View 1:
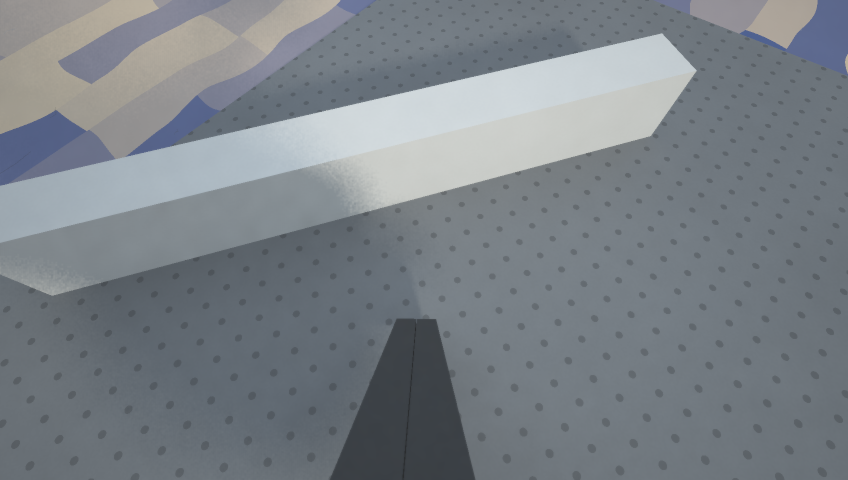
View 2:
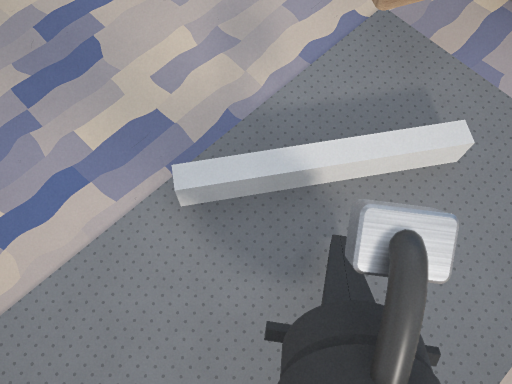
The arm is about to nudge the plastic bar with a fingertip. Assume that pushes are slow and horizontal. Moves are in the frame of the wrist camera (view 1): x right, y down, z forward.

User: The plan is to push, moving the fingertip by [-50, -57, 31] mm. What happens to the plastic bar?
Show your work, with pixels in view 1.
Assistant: The push goes from [416, 330] to [279, 153].
In view 1, it goes mostly up.
The center of mass is at [368, 159]. Projected to the push's height, it's at [371, 173].
The push's line passes left of the center of mass.
Pushing up, left of the center of mass, turns it clockwise.
Answer: It slides, and turns clockwise by about 15° (seen from above).
